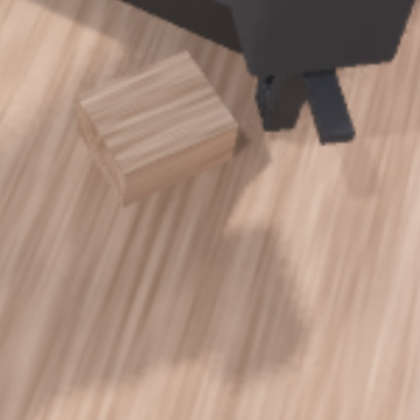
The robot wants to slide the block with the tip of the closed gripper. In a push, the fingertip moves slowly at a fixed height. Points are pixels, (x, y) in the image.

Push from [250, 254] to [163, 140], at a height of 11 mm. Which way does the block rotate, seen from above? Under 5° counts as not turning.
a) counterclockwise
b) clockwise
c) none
c
